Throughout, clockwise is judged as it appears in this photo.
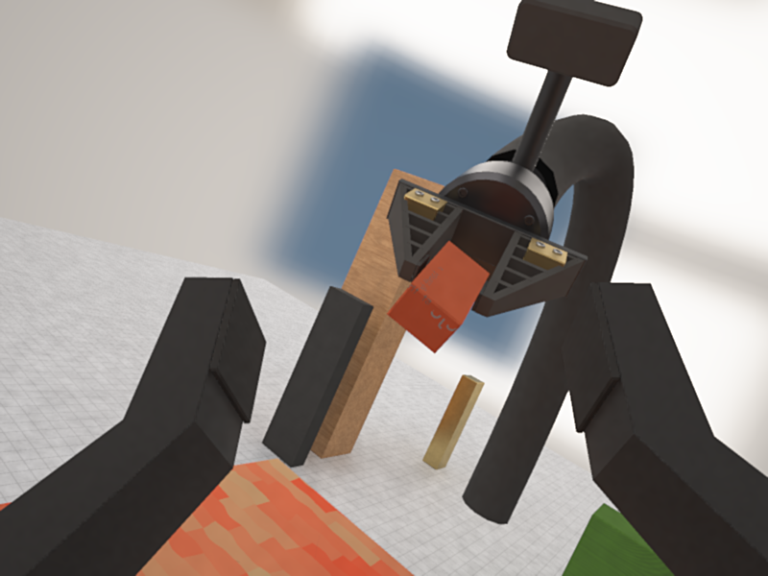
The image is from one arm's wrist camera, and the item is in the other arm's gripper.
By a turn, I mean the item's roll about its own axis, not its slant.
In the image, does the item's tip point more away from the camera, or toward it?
Toward
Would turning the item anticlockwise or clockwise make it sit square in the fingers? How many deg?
Anticlockwise, 16°
